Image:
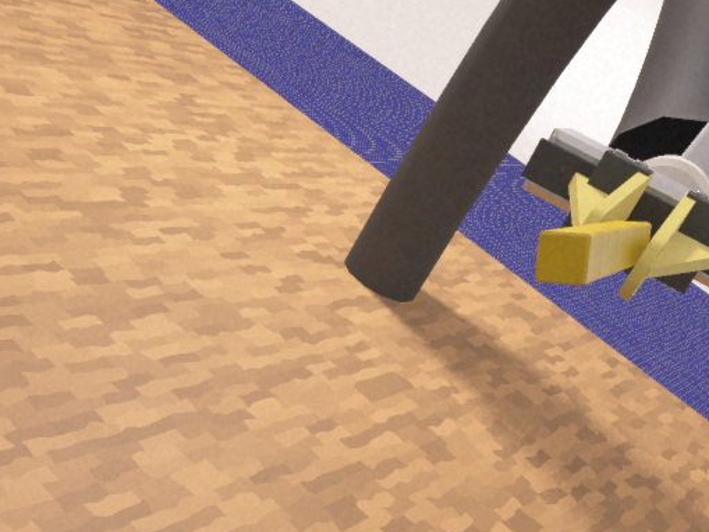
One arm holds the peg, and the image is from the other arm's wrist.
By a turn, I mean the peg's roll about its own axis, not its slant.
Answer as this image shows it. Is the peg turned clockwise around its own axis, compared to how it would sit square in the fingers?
no

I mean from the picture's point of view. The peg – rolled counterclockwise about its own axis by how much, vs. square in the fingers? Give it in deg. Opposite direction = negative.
+24.7

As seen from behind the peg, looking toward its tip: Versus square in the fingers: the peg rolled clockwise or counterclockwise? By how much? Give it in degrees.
24.7 degrees clockwise

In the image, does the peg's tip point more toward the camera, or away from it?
toward

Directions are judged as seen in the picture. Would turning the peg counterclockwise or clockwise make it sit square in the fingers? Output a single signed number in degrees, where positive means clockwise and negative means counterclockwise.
+24.7
